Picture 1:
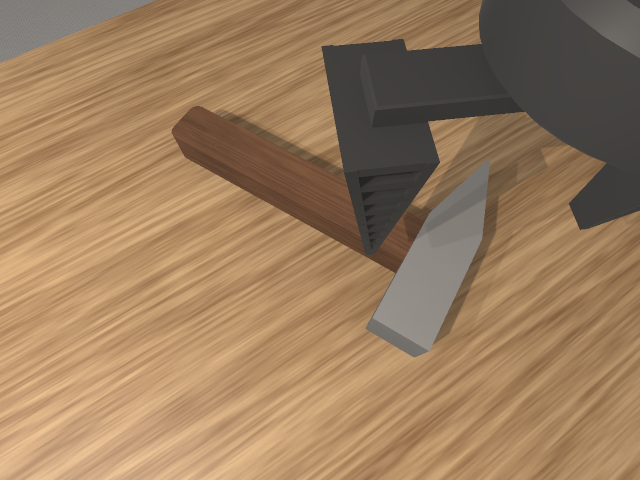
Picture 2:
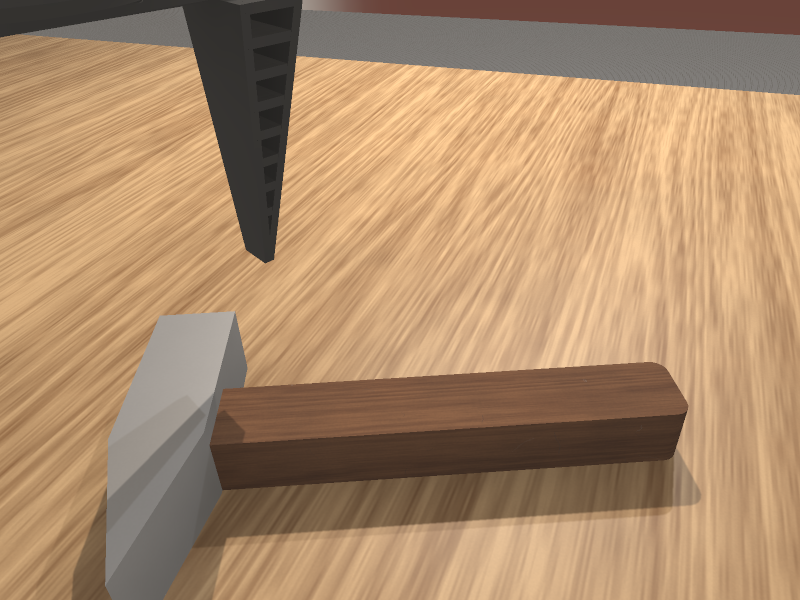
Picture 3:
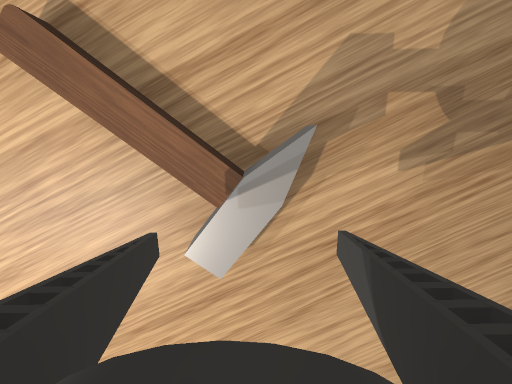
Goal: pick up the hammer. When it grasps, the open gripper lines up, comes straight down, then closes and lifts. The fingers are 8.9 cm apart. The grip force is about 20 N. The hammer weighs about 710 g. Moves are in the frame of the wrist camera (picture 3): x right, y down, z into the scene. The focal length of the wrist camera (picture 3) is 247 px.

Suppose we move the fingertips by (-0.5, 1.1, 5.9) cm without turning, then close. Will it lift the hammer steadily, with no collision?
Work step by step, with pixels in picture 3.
Open fingertips: (183, 242) and (304, 241)
Their height above the table: 1.2 cm
Way in: clear.
The fingers overlap it by 1.8 cm from their tips.
Width at the pads: 4.0 cm
Once gripped, the pads press on it about 15° from head-on.
Weight: about 710 g
Center of mass: (236, 200), 3.6 cm horizontally from the middle of where it's gripped
That's more twist than the pads can resist.
Answer: No
